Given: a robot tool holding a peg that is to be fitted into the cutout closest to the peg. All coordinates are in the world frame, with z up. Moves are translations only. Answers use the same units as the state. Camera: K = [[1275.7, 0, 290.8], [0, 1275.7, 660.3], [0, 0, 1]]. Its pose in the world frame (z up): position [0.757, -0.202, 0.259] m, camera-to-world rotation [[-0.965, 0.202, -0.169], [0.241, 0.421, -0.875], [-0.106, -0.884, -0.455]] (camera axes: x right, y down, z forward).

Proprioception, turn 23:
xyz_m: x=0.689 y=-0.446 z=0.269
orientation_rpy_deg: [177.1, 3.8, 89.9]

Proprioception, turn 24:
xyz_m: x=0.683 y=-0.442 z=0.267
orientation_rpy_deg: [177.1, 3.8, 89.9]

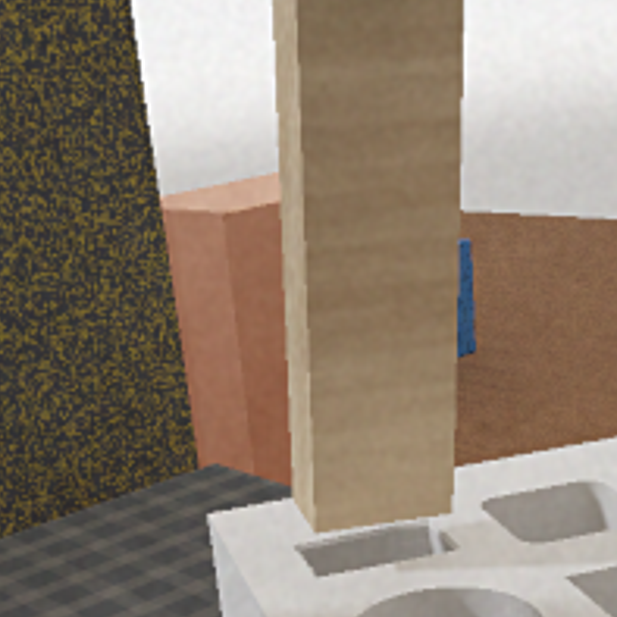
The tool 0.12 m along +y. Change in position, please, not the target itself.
x=0.000 y=0.120 z=0.000

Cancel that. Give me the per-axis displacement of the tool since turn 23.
x=-0.006 y=0.004 z=-0.002
